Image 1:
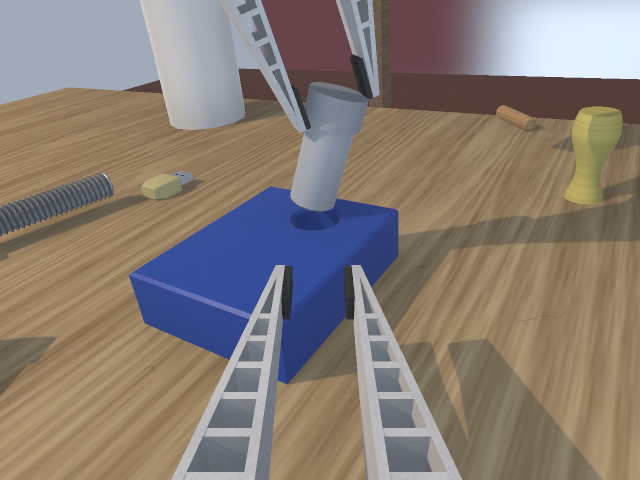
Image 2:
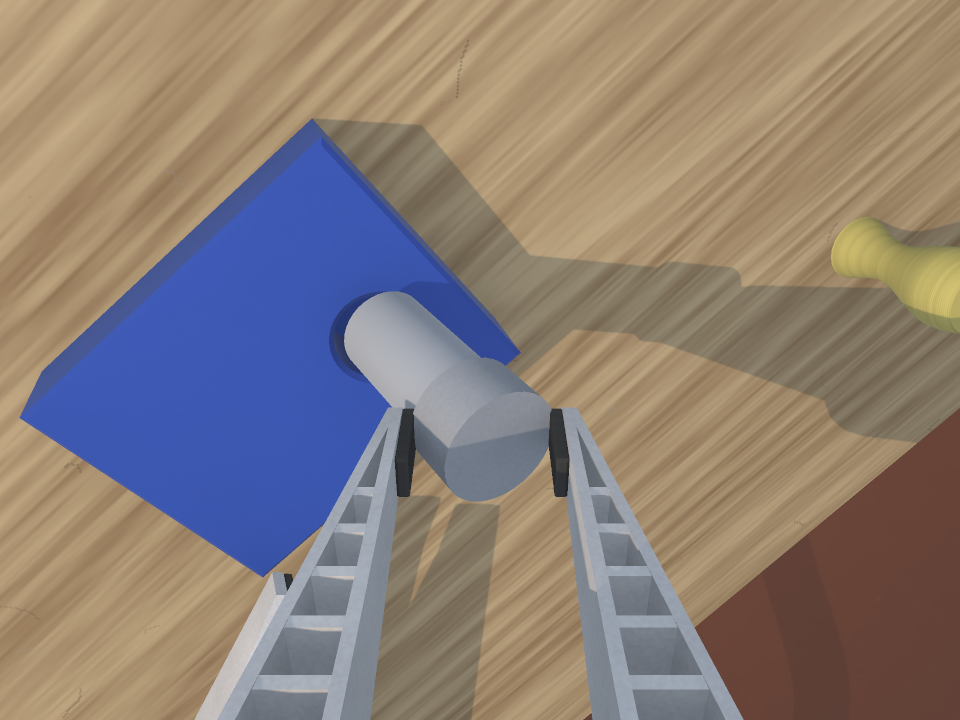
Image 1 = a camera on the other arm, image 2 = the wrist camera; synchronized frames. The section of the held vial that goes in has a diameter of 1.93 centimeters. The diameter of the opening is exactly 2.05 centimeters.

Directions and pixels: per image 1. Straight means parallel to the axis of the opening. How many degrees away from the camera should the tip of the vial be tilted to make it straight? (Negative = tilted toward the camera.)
-2°

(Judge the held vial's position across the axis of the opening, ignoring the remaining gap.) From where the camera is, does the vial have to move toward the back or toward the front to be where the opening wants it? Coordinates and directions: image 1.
front

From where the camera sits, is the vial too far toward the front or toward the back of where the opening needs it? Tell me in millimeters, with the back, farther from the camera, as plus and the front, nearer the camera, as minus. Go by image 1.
+4 mm

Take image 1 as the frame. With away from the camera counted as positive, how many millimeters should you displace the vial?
-4 mm

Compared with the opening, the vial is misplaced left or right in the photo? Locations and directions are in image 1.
Left

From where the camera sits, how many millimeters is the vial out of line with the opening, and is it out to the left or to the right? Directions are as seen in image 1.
1 mm, to the left

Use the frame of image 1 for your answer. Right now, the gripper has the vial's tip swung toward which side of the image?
Left
